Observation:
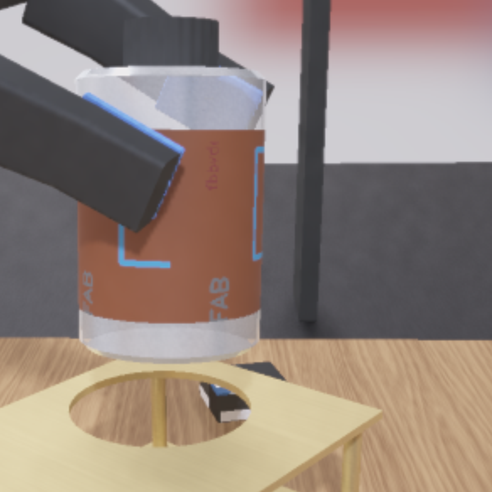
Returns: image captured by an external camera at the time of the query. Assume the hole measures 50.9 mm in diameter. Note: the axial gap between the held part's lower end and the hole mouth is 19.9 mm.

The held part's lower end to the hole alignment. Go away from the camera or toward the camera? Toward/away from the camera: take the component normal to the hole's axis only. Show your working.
Lower end at (169, 344), hole at (159, 405)
Gap along the axis ≈ 19.9 mm
Pushed straight in, it lands at (170, 411)
Its miss has a component of 6.3 px toward the camera
Scale that way ≈ 1.52 px/mm
Offset = 6.3 / 1.52 = 4.1 mm
Answer: away

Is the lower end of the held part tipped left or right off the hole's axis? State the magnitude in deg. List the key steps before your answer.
Lower end at (169, 344)
50 mm back along its center line: (170, 153)
If it were straight, that would be at (166, 155)
The difference has a component of 4.3 px right
At about 3.97 px/mm, that's 4.3 / 3.97 = 1.1 mm
Its rear end leans asin(1.1 / 50) = 1° that way, so its lower end points left
Answer: left, 1°

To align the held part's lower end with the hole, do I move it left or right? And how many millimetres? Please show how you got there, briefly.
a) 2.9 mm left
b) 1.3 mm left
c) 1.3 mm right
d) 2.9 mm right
Lower end at (169, 344), hole at (159, 405)
Gap along the axis ≈ 19.9 mm
Pushed straight in, it lands at (170, 411)
Its miss has a component of 10.3 px right
Scale that way ≈ 3.61 px/mm
Offset = 10.3 / 3.61 = 2.9 mm
Answer: a

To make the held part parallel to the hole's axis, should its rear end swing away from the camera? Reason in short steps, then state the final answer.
If it were straight, the held part would be seen about 69° from end-on
It's seen about 77° from end-on
Its rear end leans 77 - 69 = 8° away from the camera, so its lower end points toward the camera
Answer: no
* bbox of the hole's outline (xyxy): [69, 370, 251, 447]
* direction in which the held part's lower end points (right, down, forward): [0.00, 0.98, 0.22]
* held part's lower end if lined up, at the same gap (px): (158, 338)
